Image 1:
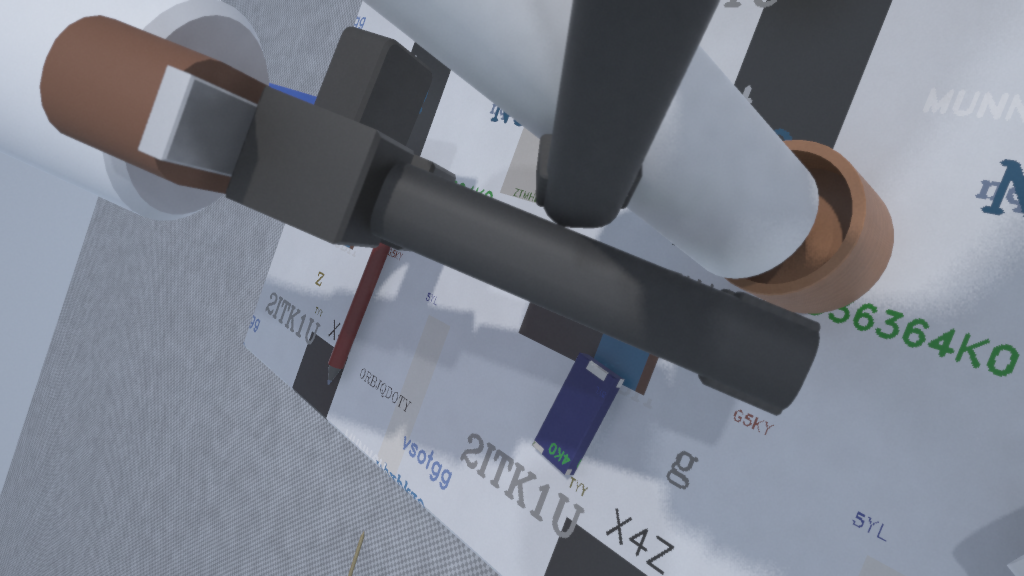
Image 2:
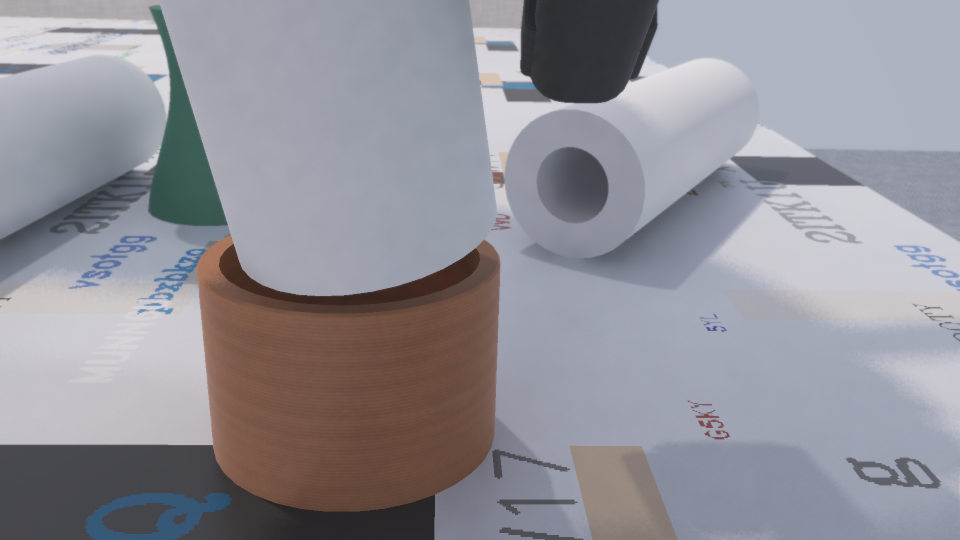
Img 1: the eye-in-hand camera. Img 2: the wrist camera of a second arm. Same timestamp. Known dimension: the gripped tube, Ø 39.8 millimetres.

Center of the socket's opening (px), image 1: (777, 216)
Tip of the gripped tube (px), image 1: (750, 216)
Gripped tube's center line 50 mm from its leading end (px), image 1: (654, 126)
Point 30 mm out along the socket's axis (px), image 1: (735, 185)
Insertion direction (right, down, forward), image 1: [0.66, 0.20, 0.72]
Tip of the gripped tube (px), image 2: (368, 225)
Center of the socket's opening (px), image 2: (352, 255)
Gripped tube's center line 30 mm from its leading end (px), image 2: (326, 31)
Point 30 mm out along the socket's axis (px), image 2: (346, 65)
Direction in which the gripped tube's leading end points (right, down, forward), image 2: [0.13, 0.85, 0.50]
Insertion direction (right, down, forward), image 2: [-0.03, 0.94, 0.35]
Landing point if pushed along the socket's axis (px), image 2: (369, 265)
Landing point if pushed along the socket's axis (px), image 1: (758, 222)
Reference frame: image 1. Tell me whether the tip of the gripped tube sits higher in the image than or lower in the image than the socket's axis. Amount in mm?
Lower, 0.6 mm
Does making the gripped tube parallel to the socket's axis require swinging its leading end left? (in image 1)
Yes
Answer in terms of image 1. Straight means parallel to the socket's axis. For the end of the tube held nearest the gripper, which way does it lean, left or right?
left
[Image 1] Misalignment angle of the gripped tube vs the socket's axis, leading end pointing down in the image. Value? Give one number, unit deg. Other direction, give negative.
13
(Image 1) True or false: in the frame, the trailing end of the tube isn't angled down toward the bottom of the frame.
True
